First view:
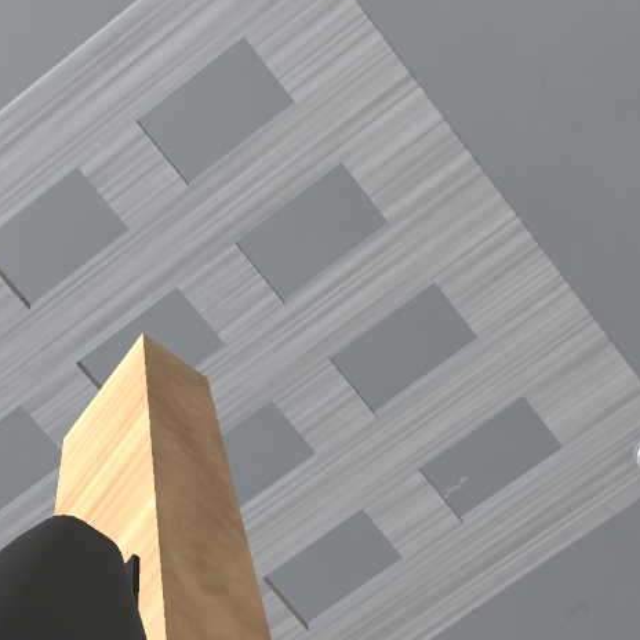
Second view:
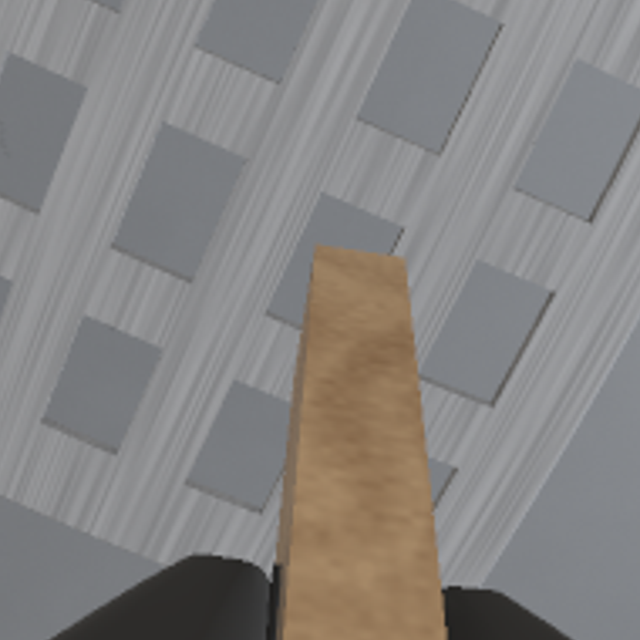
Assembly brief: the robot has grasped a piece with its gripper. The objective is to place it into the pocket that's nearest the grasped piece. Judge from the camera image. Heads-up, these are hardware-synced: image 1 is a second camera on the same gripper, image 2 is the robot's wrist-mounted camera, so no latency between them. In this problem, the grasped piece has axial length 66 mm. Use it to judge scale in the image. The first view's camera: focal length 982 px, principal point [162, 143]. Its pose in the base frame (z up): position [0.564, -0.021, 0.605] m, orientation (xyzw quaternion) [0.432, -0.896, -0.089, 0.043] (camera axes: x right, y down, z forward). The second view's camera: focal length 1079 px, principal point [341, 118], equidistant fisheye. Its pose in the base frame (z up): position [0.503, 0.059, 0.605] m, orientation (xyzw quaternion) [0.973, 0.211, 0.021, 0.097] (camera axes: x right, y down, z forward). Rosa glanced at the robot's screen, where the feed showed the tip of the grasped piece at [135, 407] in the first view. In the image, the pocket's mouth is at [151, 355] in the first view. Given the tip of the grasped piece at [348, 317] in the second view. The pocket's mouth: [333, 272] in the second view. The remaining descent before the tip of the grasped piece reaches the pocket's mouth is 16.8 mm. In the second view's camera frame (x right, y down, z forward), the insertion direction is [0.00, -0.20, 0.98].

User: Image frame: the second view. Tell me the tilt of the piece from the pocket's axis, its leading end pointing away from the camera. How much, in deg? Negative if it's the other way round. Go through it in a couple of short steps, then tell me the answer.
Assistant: If it were straight, the piece would be seen about 22° from end-on
It's seen about 26° from end-on
Its rear end leans 26 - 22 = 4° farther from the camera, so its leading end points closer to the camera
Final answer: -4
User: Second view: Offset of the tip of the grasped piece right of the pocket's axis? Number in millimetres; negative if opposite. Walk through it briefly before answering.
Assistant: Leading end at [348, 317], pocket at [333, 272]
Gap along the axis ≈ 16.8 mm
Pushed straight in, it lands at [347, 268]
Its miss has a component of 13.8 px right
Scale that way ≈ 7.83 px/mm
Offset = 13.8 / 7.83 = 1.8 mm
Final answer: 1.8
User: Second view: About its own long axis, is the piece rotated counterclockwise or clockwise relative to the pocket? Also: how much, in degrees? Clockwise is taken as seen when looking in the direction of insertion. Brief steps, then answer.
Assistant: Across its leading end, its midline runs from [304, 310] to [391, 323]
Matched to the pocket, that would run from [307, 300] to [388, 333]
So it's rolled about 15° counterclockwise
Final answer: 15° counterclockwise
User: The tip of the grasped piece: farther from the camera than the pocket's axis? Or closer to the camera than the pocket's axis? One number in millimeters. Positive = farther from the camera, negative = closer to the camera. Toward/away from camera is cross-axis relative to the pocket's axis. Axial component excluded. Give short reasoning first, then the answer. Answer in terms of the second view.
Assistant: The second view: leading end at [348, 317], pocket at [333, 272]
The first view: leading end at [135, 407], pocket at [151, 355]
Let g be the gap along the axis, d the offset away from the second view's camera, and s the offset to the right in the second view
s ≈ 1.8 mm
In the second view it looks 5.1 mm out along the axis: 0.33 g + 0.94 d - 0.02 s = 5.1
In the first view it looks 6.4 mm out along the axis: 0.4 g - 0.83 d - 0.4 s = 6.4
Solving: g = 16.9 mm, d = -0.5 mm
Final answer: -0.5
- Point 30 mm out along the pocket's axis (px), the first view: [148, 465]
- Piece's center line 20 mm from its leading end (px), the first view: [139, 484]
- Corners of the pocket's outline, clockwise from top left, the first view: [75, 363], [176, 286], [228, 347], [127, 422]
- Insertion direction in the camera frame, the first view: [0.00, -0.20, 0.98]
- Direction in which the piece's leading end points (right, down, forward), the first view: [-0.05, -0.13, 0.99]
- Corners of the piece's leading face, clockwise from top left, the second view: [315, 243], [405, 257], [378, 386], [293, 374]
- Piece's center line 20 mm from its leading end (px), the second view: [347, 409]
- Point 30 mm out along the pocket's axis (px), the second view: [331, 370]
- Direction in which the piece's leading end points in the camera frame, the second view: [0.01, -0.27, 0.96]
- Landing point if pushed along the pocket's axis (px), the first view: [138, 353]
